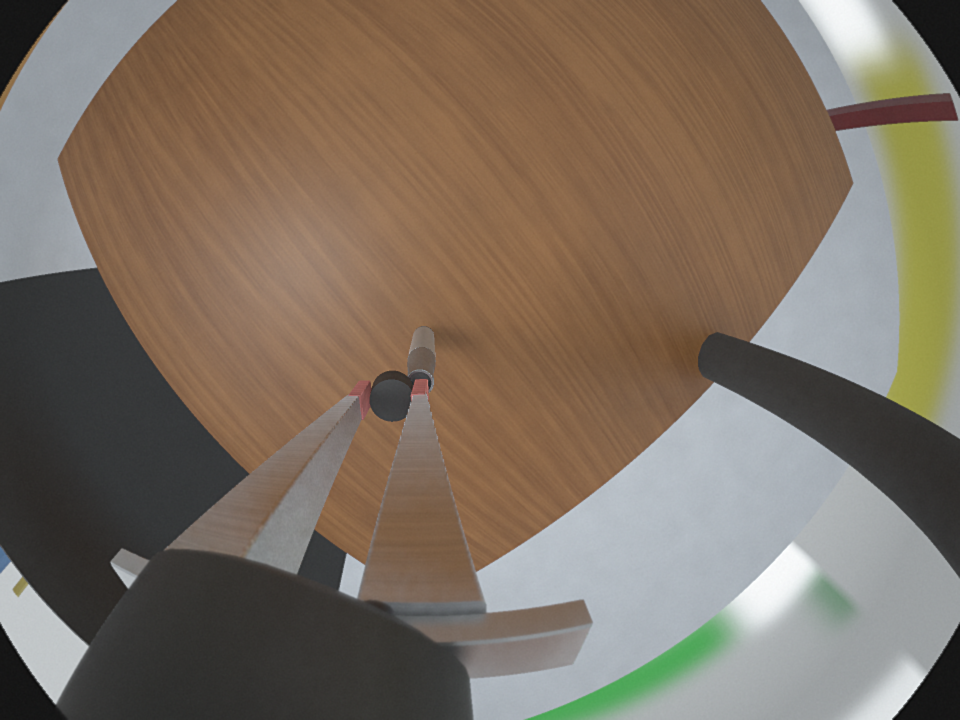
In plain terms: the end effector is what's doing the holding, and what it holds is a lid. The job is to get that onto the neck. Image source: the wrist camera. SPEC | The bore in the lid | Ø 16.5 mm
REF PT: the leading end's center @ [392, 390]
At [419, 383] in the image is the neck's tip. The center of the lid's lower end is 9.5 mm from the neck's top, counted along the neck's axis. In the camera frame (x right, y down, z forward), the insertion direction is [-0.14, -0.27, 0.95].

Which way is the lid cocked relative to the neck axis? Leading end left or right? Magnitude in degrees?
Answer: 4.1° left
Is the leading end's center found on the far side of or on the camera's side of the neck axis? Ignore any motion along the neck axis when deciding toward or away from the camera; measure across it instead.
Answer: far side
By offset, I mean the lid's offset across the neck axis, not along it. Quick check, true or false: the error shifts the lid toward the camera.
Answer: False
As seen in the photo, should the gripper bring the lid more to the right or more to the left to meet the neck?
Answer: It should bring it more to the right.
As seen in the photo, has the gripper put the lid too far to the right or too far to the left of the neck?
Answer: It has put it too far to the left.
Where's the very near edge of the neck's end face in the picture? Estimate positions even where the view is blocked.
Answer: [422, 369]
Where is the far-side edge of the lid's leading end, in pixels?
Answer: [389, 409]
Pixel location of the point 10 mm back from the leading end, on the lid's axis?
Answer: [392, 397]
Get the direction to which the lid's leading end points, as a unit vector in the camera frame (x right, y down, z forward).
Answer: [-0.22, -0.27, 0.94]
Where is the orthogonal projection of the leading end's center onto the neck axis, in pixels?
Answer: [419, 389]
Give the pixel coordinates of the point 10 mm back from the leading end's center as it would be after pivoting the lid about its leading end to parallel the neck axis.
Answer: [390, 397]
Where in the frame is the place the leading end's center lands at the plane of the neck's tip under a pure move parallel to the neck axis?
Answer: [394, 384]
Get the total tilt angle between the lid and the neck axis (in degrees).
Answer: 4.2
